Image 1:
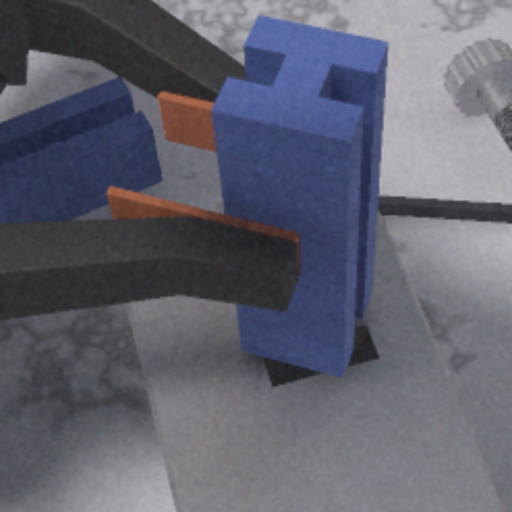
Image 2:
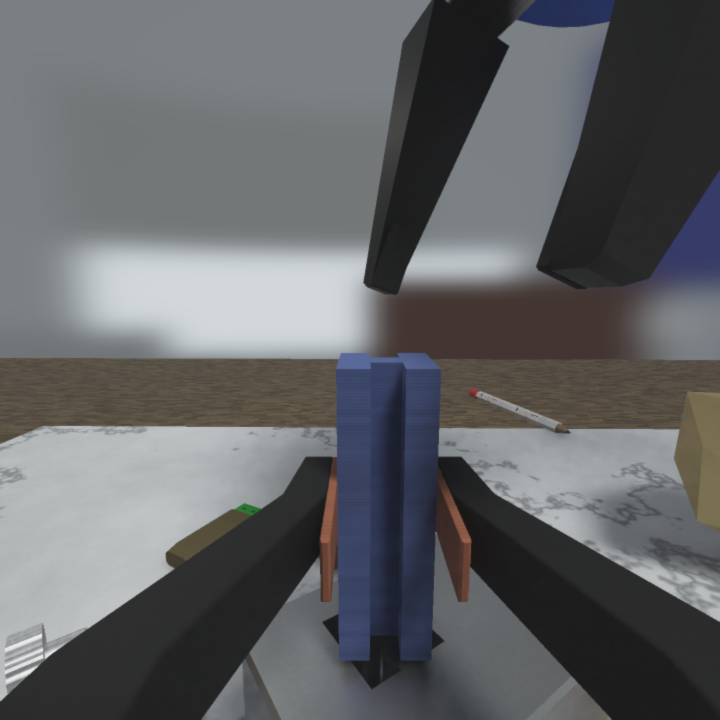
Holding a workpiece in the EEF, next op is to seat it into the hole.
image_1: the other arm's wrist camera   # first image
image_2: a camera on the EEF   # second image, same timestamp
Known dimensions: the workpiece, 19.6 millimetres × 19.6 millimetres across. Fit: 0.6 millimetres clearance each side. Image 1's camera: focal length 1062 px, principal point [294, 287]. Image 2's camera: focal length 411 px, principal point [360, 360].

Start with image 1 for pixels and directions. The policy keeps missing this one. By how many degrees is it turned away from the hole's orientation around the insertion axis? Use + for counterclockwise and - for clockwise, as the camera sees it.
-34.2°

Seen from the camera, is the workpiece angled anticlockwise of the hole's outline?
No
